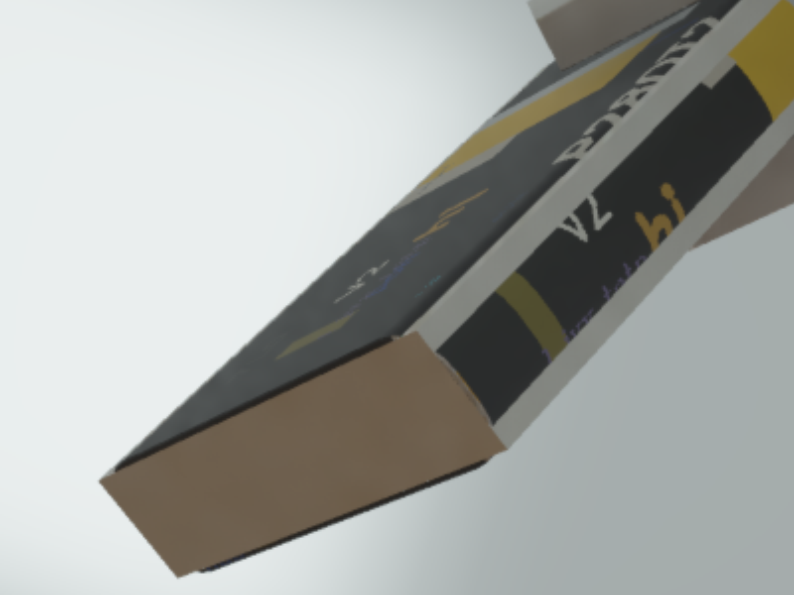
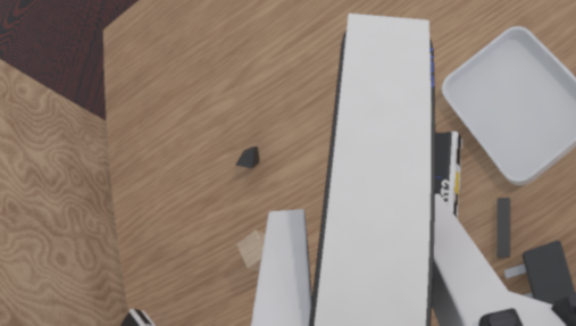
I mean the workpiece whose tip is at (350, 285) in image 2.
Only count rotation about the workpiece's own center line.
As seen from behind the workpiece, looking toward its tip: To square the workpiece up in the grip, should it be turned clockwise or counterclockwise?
Counterclockwise

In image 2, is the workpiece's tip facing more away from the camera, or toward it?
Away

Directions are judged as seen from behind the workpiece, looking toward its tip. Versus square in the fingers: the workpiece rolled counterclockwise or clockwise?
Clockwise
